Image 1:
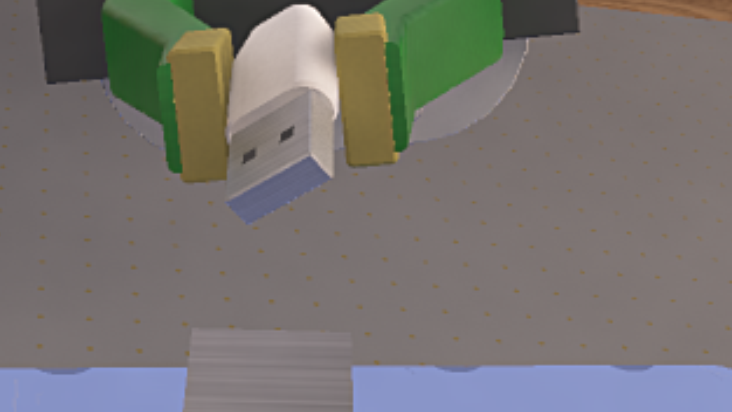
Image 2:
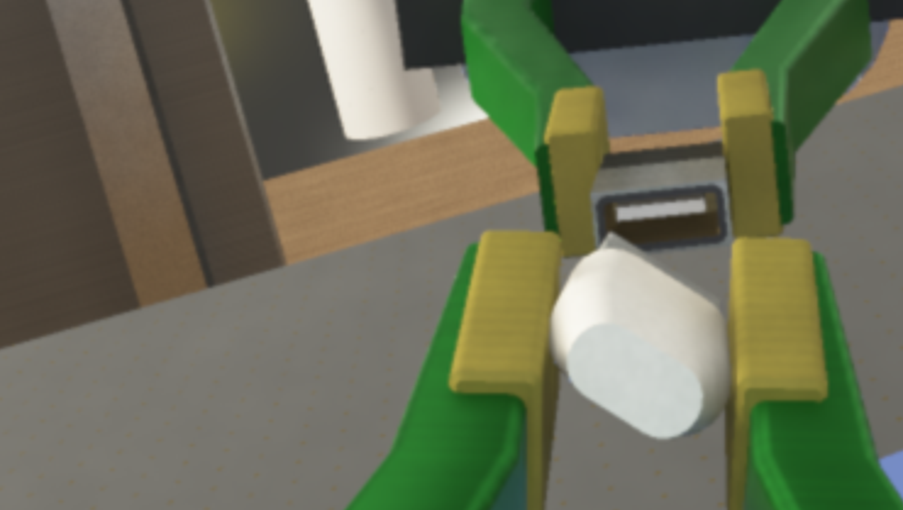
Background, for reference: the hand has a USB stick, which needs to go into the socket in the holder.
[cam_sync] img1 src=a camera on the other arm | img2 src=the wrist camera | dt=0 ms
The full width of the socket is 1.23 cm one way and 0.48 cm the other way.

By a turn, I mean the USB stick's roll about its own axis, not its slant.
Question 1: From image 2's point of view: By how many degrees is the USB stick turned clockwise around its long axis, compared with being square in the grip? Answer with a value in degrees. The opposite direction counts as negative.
30
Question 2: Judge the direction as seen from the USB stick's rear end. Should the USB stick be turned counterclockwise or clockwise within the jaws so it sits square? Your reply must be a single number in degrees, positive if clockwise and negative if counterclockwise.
-30
